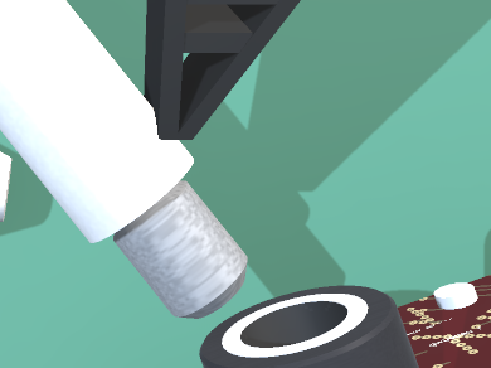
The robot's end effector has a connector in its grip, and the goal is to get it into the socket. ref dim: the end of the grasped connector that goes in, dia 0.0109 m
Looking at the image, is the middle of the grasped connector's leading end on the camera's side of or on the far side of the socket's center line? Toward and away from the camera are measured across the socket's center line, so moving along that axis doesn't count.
Far side
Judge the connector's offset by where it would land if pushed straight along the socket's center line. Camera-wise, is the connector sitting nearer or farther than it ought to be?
farther
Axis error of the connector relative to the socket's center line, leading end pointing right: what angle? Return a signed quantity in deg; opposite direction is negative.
19
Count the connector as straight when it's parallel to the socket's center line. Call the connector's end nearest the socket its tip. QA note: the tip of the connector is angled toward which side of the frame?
Right
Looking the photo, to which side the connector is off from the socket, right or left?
Left
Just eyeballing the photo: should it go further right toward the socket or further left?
It should go further right.
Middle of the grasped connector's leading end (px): [218, 296]
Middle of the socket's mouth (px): [293, 323]
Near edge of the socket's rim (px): [302, 342]
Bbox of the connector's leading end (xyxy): [192, 274, 244, 318]
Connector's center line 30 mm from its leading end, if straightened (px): [131, 48]
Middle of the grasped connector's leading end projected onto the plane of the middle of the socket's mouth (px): [228, 324]
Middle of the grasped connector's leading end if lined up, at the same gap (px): [282, 293]
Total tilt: 20°
